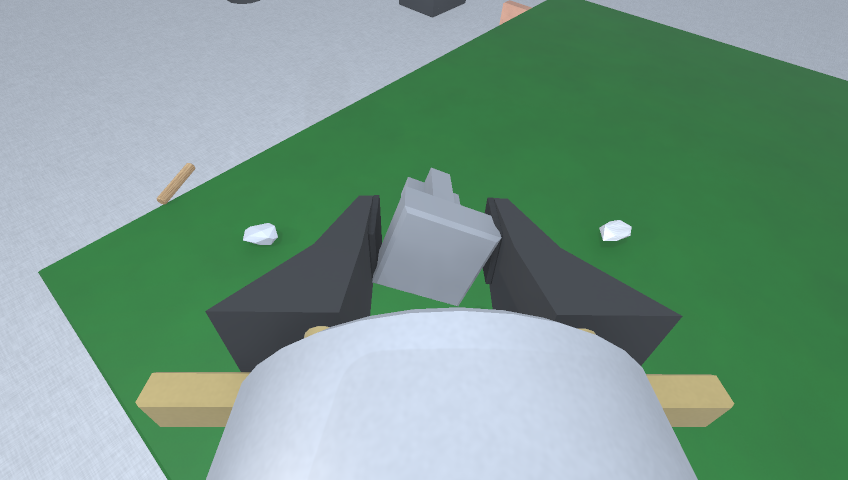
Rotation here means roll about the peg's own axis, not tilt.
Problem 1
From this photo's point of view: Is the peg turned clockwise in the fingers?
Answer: Yes
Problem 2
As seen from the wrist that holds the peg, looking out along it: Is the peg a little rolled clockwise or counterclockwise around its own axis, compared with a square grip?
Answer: Clockwise
